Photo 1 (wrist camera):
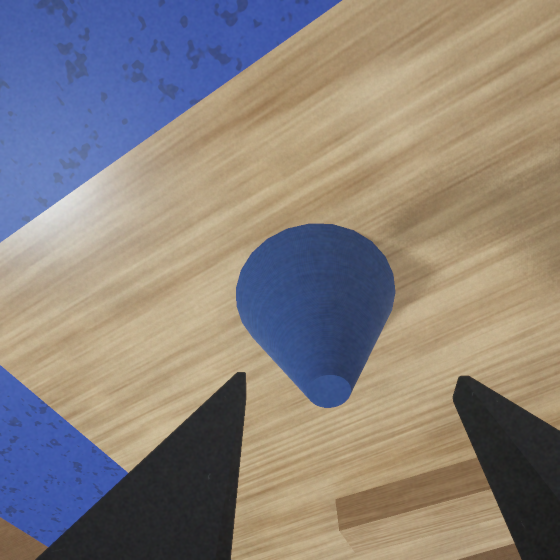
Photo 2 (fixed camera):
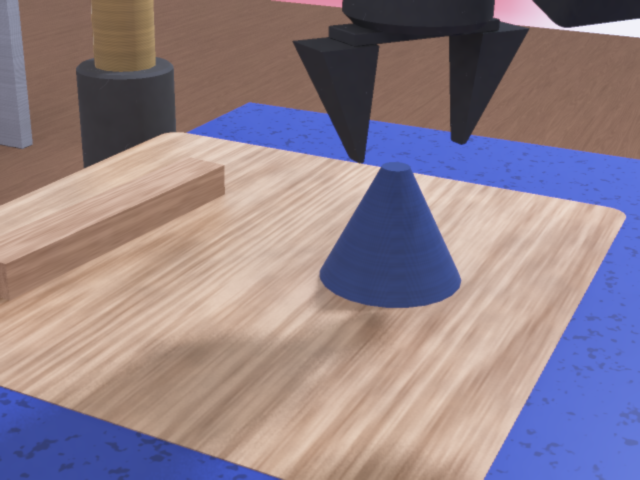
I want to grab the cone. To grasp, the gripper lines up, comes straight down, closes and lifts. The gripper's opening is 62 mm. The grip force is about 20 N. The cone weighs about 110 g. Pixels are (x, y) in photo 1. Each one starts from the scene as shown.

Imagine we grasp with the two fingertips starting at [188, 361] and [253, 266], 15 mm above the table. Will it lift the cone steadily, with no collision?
No.

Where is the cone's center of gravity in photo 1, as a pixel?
[318, 320]

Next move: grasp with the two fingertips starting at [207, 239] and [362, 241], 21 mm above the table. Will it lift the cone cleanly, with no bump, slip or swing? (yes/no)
no
